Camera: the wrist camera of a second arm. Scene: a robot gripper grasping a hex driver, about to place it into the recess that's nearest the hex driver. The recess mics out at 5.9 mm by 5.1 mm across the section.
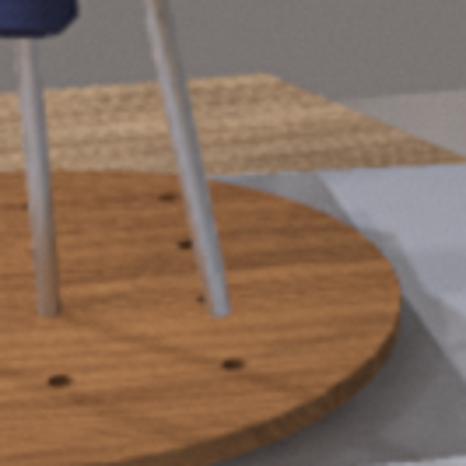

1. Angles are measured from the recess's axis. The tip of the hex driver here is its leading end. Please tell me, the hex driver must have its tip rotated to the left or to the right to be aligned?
To the left.
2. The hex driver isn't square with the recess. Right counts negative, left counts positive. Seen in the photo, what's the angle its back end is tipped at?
9°
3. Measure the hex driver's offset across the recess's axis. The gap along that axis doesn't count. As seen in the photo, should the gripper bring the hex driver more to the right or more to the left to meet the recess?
It should bring it more to the right.
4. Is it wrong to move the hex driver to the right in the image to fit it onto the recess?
No
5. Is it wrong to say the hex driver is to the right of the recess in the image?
Yes
